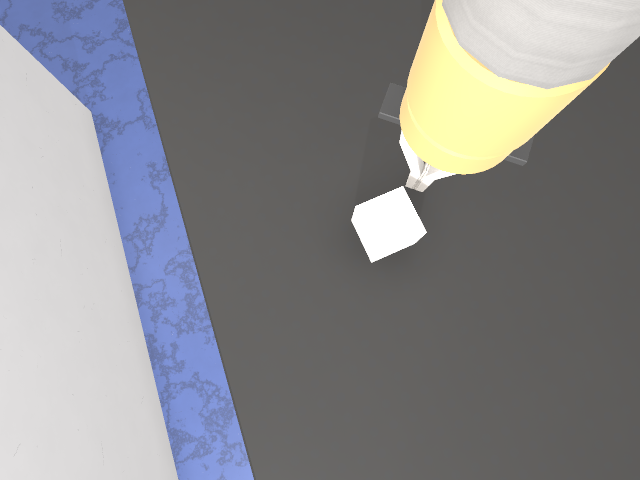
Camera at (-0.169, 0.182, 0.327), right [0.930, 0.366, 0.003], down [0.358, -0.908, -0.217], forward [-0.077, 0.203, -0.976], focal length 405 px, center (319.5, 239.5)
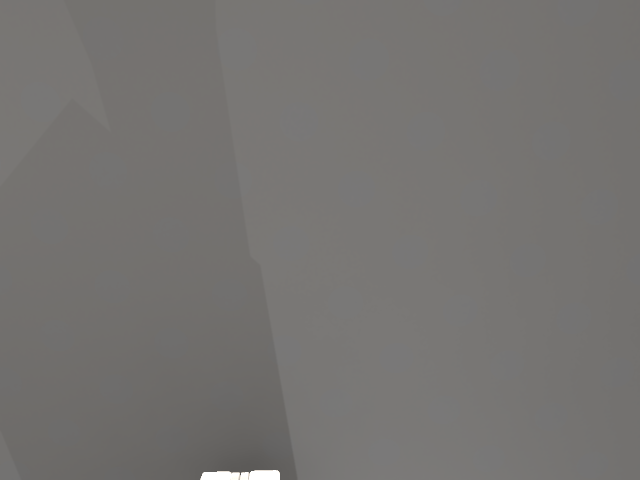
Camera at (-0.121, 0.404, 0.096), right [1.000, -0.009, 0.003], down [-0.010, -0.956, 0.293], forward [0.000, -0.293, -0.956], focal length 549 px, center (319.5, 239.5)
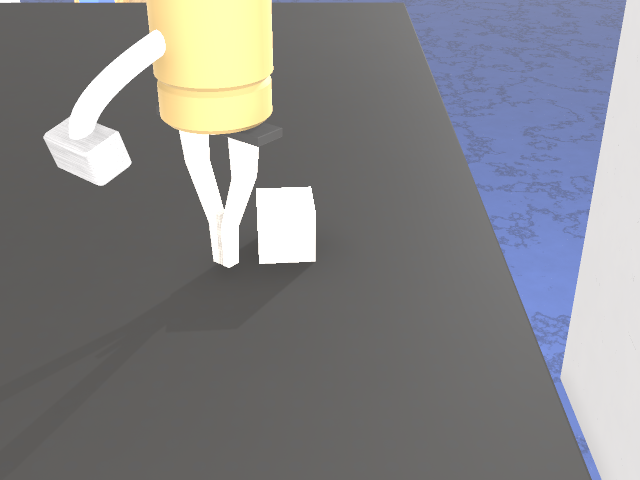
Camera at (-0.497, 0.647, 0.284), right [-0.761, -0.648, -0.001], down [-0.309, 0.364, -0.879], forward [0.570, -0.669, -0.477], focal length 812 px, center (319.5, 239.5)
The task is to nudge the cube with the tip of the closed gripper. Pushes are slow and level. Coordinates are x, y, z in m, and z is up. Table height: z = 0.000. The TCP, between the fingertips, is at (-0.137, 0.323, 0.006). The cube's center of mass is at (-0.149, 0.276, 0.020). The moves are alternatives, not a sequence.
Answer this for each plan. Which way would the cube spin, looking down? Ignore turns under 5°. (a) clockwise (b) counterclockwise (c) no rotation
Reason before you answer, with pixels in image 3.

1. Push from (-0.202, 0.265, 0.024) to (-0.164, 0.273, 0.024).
Center of mass: (285, 224)
Path: (354, 237) to (304, 224)
The line of the push goes through the center of mass.
The fingertip meets that side 34° from head-on, so it slides along it, and the force ends up left of the center of mass.
That turns it clockwise.
Answer: a

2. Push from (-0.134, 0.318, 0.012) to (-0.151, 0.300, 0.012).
Center of mass: (285, 224)
Path: (228, 250) to (265, 248)
Looking along the push, its line passes 0.019 m right of the center of mass.
Pushing on the right turns it counterclockwise.
Answer: b

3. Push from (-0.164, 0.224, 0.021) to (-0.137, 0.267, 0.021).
Center of mass: (285, 224)
Path: (349, 203) to (281, 213)
Looking along the push, its line passes 0.015 m right of the center of mass.
Pushing on the right turns it counterclockwise.
Answer: b
